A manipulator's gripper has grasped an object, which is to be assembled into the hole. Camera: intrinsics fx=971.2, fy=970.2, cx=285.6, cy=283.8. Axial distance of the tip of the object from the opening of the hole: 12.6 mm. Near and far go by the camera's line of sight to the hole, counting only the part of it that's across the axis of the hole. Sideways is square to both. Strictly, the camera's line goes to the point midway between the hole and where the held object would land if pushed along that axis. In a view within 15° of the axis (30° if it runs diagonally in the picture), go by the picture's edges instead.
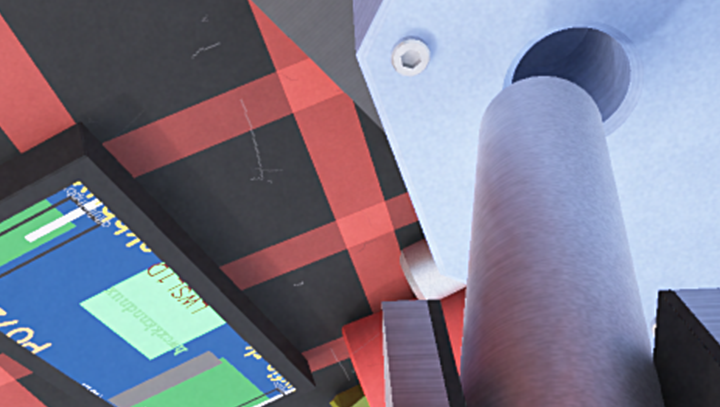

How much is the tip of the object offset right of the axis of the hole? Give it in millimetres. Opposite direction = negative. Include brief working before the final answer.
Tip at [539, 129], hole at [572, 87]
Gap along the axis ≈ 12.6 mm
Pushed straight in, it lands at [524, 90]
Its miss has a component of 44.9 px left
Scale that way ≈ 7.12 px/mm
Offset = 44.9 / 7.12 = 6.3 mm
Final answer: -6.3
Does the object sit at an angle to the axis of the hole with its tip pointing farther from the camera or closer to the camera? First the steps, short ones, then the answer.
Tip at [539, 129]
50 mm back along its center line: [551, 322]
If it were straight, that would be at [631, 367]
The difference has a component of 64.3 px closer to the camera
At about 8.0 px/mm, that's 64.3 / 8.0 = 8.0 mm
Its rear end leans asin(8.0 / 50) = 9° that way, so its tip points farther from the camera
Final answer: farther
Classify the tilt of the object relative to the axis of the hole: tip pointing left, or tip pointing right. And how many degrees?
right, 6°
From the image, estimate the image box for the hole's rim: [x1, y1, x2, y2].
[512, 31, 633, 140]
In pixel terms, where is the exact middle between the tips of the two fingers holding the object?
[544, 393]
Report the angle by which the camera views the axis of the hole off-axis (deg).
28°
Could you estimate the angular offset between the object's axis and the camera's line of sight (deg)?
21°
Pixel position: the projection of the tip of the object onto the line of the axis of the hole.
[591, 126]
